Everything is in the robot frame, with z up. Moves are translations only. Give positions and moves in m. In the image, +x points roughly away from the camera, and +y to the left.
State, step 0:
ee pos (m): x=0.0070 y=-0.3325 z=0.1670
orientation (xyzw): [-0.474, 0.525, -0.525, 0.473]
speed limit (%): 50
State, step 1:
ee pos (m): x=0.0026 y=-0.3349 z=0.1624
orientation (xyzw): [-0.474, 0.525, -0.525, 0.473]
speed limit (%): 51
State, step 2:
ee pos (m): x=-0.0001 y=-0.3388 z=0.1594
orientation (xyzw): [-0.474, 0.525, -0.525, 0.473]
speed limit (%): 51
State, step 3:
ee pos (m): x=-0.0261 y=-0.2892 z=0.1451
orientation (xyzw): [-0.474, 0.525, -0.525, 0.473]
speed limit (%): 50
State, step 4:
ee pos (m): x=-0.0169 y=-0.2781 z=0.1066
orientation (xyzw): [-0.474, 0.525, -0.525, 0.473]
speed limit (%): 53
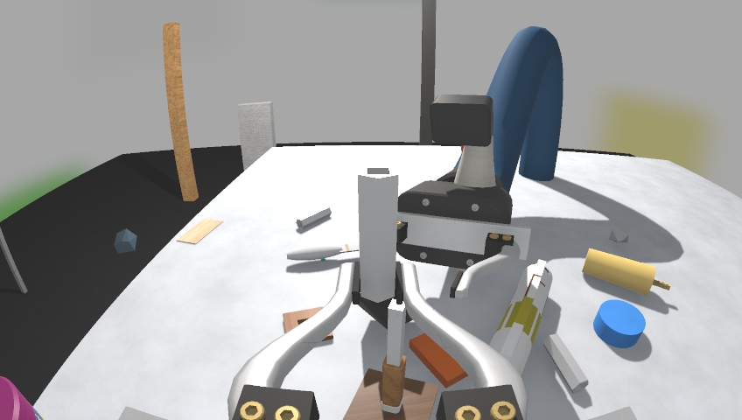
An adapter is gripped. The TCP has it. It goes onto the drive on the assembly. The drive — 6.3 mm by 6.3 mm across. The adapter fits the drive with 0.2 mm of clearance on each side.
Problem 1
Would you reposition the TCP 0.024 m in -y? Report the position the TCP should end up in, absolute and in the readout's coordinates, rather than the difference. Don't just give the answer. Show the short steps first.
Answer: Now at x=-0.0169 y=-0.2781 z=0.1066
Move by x=0.0000 y=-0.0240 z=0.0000
x: -0.0169 + 0.0000 = -0.0169
y: -0.2781 - 0.0240 = -0.3021
z: 0.1066 + 0.0000 = 0.1066
=> x=-0.0169 y=-0.3021 z=0.1066

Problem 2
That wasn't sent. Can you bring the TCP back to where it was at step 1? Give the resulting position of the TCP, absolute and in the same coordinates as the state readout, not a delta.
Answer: x=0.0026 y=-0.3349 z=0.1624
